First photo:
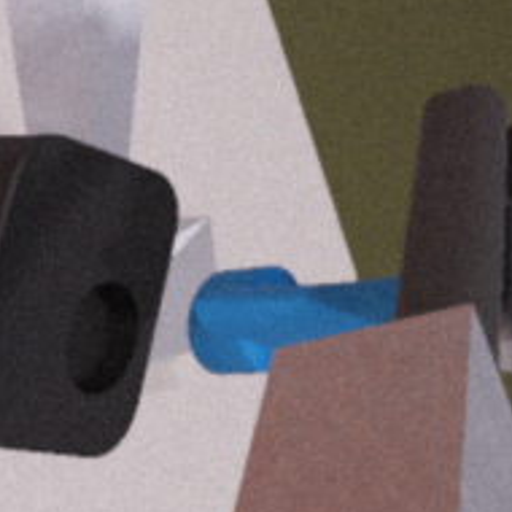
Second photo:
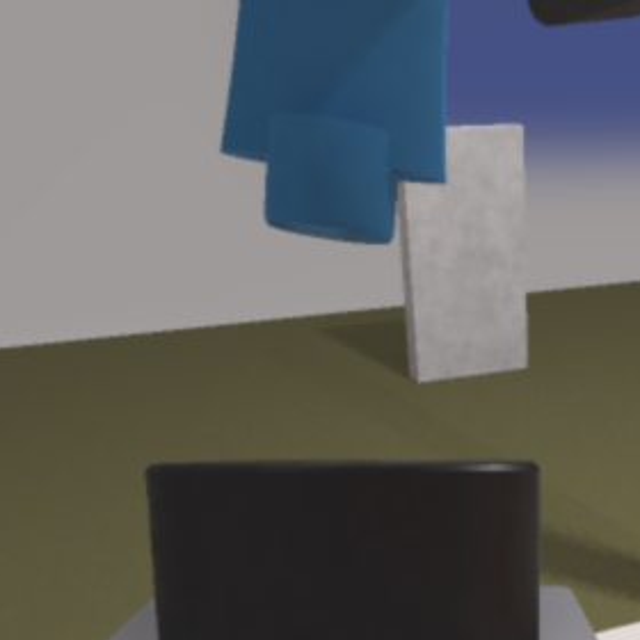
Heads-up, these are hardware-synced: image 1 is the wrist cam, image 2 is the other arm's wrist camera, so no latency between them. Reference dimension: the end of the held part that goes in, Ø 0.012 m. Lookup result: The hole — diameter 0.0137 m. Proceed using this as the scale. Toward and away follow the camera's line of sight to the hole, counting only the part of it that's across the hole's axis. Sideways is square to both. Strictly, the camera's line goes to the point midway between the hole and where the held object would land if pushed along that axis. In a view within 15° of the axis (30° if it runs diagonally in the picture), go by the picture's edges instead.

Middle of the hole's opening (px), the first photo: (103, 337)
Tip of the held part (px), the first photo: (220, 322)
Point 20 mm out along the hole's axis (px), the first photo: (224, 344)
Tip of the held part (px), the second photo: (329, 233)
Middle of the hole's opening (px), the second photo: (312, 461)
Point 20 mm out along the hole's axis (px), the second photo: (303, 248)
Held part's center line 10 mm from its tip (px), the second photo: (336, 115)
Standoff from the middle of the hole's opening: 0.0209 m
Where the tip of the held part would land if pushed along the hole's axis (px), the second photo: (338, 461)
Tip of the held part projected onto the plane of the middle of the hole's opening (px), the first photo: (92, 315)
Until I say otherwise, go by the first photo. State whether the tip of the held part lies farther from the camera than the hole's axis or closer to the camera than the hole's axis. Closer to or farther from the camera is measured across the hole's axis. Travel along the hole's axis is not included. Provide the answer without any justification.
Closer
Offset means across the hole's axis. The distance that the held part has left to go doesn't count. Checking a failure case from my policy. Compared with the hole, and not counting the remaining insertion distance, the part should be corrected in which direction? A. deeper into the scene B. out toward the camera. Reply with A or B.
A
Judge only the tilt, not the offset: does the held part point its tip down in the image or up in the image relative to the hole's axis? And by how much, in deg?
5° down
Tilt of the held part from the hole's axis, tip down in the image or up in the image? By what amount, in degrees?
5° down
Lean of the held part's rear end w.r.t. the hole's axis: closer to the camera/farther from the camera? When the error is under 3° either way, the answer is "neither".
Closer
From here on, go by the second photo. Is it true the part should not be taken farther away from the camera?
No
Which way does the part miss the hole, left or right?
right
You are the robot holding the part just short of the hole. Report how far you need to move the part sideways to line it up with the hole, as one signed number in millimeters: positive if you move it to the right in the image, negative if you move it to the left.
-2.5 mm
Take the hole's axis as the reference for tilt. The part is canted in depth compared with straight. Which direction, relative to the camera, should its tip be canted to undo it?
Toward the camera
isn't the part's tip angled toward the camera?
no
